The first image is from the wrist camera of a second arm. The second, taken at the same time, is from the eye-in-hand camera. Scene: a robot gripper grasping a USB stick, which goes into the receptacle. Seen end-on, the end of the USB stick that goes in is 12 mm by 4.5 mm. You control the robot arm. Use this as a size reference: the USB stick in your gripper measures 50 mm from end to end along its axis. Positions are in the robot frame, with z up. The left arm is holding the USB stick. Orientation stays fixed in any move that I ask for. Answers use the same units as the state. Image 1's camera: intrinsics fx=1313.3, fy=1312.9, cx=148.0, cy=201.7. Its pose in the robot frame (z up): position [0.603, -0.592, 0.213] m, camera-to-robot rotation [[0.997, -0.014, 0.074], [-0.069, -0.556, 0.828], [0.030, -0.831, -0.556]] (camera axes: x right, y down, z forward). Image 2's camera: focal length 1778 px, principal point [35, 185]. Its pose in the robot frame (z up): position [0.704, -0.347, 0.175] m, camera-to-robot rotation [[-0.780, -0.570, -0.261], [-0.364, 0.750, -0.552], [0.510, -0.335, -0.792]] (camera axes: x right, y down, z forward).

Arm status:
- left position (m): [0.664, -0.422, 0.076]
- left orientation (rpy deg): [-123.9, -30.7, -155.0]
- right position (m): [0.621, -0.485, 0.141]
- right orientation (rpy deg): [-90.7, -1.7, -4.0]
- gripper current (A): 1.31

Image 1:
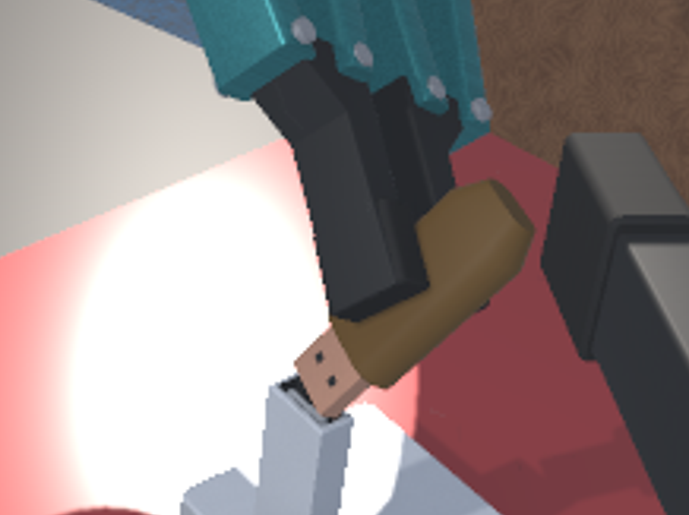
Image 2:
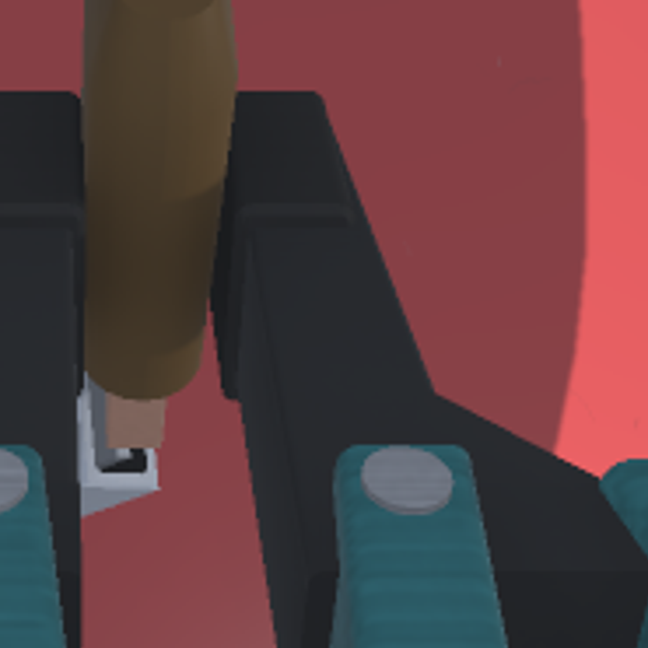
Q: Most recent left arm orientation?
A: [-123.9, -30.7, -155.0]
